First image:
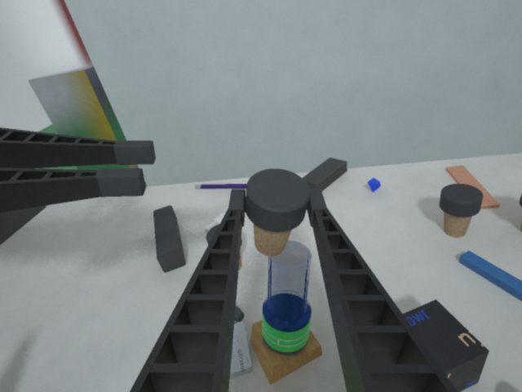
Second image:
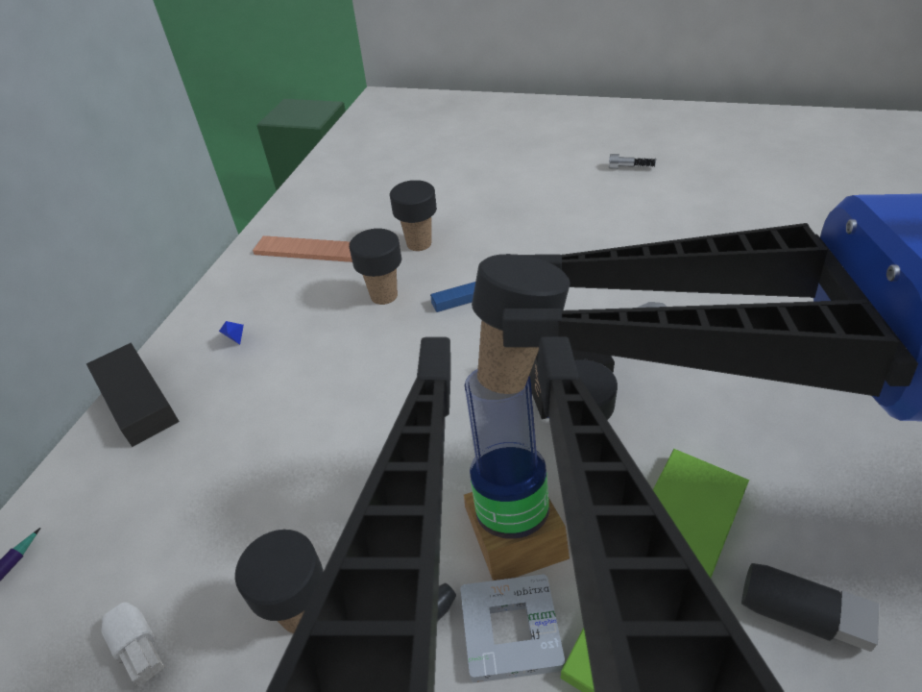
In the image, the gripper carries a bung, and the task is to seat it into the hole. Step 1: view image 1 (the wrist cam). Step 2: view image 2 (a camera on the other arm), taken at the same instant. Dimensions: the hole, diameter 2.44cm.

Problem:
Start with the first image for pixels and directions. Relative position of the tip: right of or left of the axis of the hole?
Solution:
Left

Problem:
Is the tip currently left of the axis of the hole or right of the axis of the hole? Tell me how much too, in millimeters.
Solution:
Left, 12 mm
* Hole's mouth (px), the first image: [289, 253]
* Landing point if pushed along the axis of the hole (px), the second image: [503, 400]

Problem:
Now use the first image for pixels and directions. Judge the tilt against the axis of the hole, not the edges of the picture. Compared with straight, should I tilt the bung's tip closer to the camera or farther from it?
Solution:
Closer to the camera.

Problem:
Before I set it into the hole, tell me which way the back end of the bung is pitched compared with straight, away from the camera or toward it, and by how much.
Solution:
Toward the camera by 15°
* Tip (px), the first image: [269, 243]
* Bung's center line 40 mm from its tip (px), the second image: [521, 286]

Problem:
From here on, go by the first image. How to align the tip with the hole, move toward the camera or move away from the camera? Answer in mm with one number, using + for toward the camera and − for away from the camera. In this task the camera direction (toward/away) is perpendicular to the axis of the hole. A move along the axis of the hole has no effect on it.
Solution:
-4

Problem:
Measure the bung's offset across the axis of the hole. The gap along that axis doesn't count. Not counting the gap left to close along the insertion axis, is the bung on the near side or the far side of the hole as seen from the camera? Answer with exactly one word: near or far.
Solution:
near
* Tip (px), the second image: [501, 379]
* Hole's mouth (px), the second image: [497, 381]
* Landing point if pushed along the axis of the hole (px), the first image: [269, 256]

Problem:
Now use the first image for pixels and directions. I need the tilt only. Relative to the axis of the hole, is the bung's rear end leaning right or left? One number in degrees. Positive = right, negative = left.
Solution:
6

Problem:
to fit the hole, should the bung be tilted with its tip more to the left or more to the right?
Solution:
right
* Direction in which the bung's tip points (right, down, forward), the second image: [-0.15, 0.85, 0.50]
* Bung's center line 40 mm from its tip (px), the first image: [277, 195]

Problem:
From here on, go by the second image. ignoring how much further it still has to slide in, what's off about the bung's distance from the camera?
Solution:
it's too close

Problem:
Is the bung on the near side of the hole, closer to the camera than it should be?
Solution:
Yes

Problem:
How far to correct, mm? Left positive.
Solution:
2 mm

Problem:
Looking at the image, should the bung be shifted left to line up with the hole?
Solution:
Yes
